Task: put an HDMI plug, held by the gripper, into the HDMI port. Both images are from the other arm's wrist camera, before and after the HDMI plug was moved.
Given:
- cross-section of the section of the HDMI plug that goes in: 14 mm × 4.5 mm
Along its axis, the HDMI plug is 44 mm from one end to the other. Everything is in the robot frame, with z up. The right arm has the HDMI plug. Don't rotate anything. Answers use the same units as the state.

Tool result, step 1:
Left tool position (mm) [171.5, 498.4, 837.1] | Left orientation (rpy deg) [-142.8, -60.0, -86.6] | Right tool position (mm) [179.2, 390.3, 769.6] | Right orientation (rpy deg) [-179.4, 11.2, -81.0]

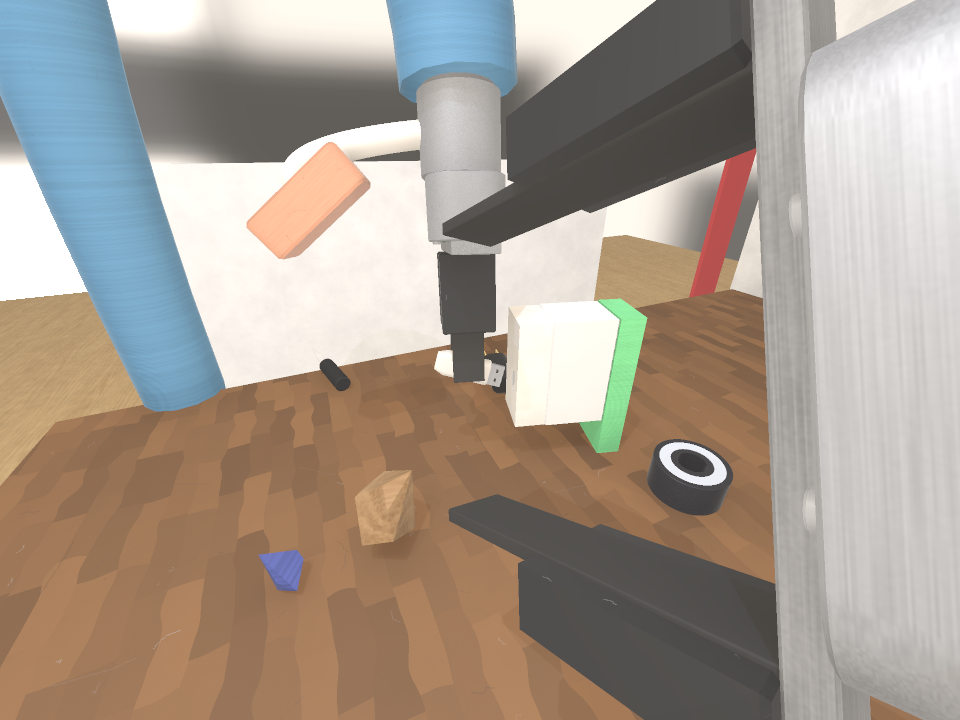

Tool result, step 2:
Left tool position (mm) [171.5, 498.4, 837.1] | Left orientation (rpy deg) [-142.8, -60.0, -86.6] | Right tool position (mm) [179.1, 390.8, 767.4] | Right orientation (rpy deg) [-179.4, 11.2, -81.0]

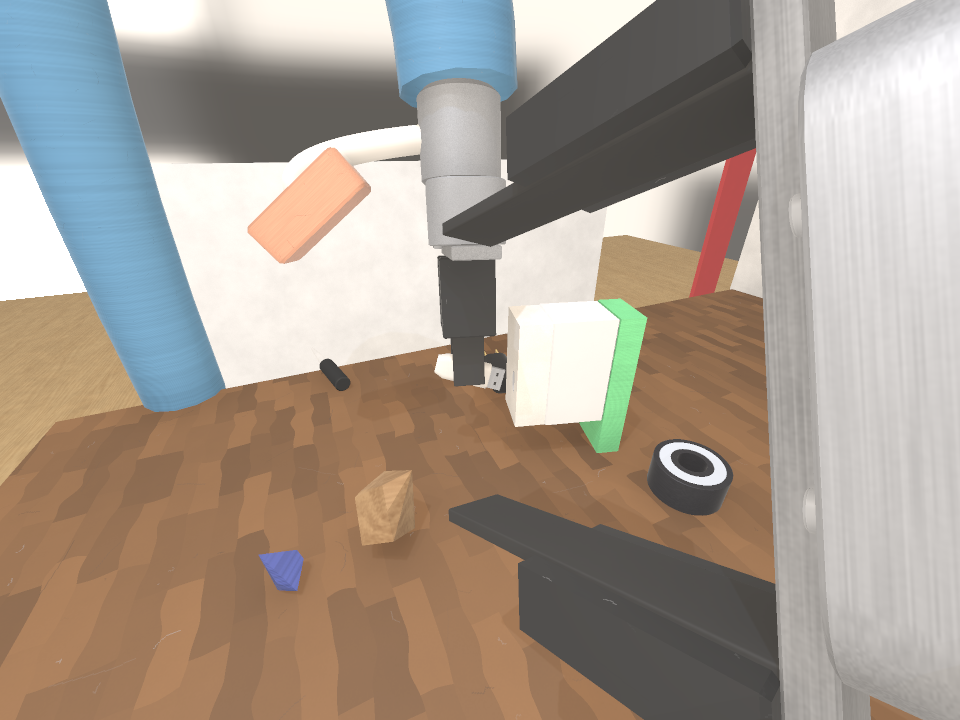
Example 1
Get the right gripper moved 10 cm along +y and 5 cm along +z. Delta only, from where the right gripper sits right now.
[0.0, 100.0, 50.0]
